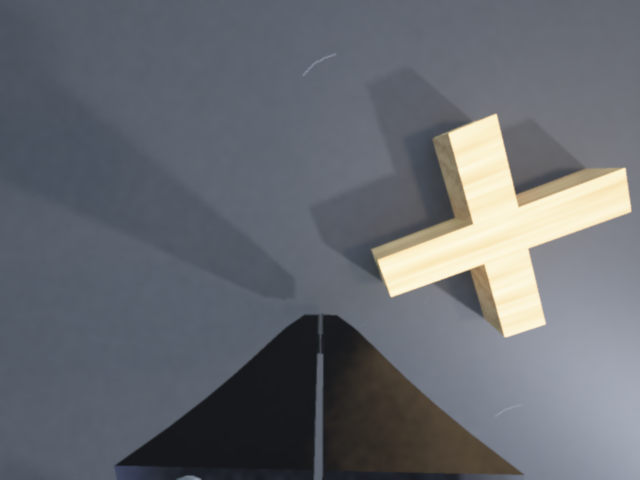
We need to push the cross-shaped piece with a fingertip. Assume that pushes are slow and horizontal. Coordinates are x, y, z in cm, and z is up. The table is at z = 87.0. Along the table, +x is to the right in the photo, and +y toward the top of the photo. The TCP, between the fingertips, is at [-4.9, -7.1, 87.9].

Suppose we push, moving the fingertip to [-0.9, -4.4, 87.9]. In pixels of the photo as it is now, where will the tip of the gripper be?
[422, 261]

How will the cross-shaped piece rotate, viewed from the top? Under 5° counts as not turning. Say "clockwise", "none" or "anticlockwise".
none
